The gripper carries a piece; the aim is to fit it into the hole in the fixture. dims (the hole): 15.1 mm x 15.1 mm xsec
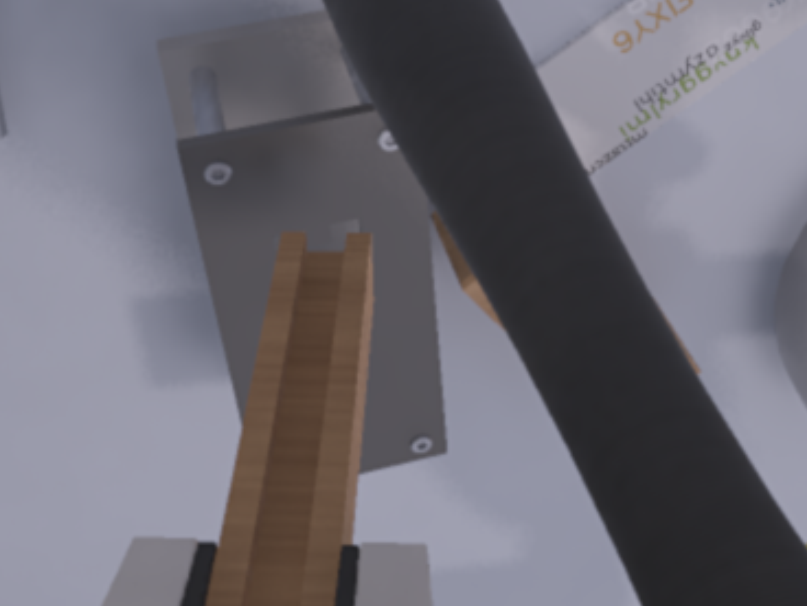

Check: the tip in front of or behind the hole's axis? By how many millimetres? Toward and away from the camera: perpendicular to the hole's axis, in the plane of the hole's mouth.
in front, 14.4 mm
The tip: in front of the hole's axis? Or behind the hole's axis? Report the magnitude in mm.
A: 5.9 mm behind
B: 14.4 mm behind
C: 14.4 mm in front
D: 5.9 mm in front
C
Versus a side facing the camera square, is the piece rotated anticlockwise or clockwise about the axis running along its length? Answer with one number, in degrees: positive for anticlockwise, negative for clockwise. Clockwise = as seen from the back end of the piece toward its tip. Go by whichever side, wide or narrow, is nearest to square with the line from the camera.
8.8
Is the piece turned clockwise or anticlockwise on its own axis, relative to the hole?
clockwise
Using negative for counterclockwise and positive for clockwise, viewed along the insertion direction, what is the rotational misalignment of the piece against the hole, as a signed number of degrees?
+3.9°
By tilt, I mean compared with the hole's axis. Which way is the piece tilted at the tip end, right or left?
Right
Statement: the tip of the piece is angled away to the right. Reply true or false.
true
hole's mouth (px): (322, 261)
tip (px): (328, 266)
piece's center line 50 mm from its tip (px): (289, 547)
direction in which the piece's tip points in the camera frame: [0.03, -0.55, 0.83]
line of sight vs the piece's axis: 40.6°
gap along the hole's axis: 18.9 mm
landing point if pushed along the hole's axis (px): (308, 196)
